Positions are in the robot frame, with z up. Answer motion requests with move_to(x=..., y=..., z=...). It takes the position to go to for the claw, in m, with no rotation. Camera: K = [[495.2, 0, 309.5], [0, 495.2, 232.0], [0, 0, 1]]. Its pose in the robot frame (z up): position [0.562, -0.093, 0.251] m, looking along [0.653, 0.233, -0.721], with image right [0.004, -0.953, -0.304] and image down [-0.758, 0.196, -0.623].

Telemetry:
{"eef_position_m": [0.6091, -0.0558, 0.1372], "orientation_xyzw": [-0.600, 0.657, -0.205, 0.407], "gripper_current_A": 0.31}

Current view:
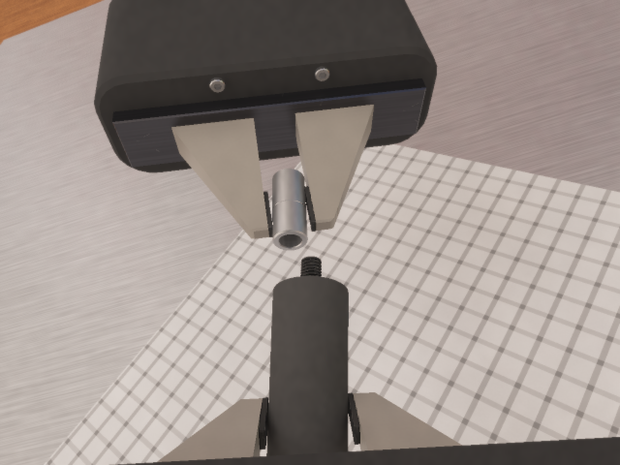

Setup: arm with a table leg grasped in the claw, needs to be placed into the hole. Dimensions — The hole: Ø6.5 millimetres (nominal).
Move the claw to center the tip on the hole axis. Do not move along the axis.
move_to(x=0.6086, y=-0.0510, z=0.1410)

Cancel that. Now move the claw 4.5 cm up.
move_to(x=0.6091, y=-0.0558, z=0.1822)
